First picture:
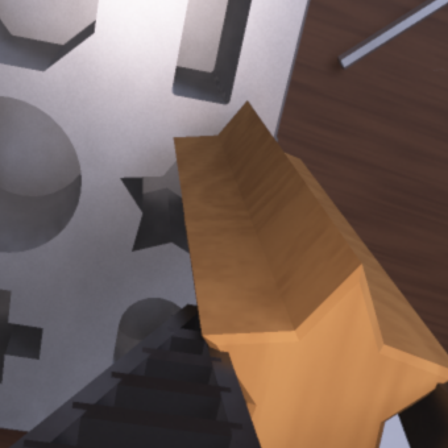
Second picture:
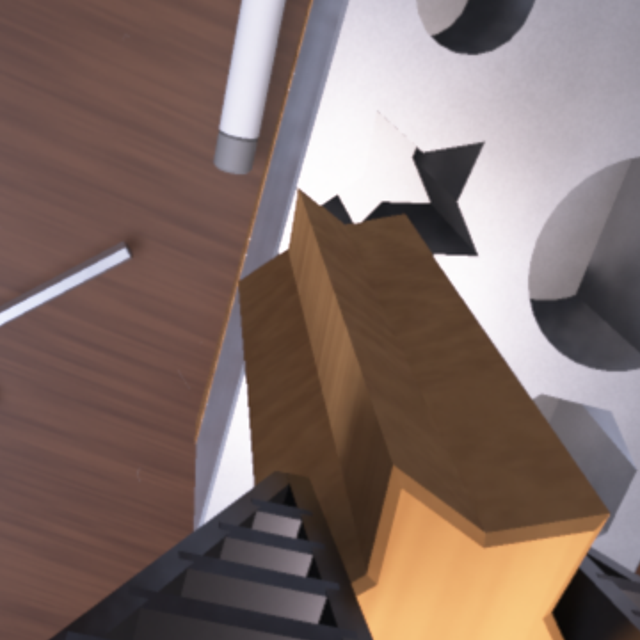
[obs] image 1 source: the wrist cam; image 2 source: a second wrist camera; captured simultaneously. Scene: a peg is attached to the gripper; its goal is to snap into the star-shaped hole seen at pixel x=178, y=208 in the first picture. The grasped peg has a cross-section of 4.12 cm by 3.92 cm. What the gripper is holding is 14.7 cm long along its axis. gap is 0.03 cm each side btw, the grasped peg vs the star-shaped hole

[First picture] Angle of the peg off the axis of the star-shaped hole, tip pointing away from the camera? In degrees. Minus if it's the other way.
1.3
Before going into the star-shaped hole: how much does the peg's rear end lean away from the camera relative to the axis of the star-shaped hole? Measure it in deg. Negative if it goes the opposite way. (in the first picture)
-1.3
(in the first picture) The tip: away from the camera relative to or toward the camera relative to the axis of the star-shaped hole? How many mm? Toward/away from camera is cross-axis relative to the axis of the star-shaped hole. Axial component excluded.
10.8 mm toward
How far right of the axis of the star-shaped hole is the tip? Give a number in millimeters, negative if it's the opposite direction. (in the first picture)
20.3
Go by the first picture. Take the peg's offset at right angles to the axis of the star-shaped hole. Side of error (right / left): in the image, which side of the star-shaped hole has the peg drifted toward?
Right
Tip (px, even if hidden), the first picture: (232, 168)
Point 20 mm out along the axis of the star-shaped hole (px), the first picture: (180, 228)
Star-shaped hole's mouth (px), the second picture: (405, 205)
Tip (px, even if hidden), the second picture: (329, 273)
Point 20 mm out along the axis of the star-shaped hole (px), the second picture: (420, 223)
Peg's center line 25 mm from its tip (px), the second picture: (340, 305)
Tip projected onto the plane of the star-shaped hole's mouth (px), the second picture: (326, 266)
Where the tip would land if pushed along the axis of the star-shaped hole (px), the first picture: (230, 162)
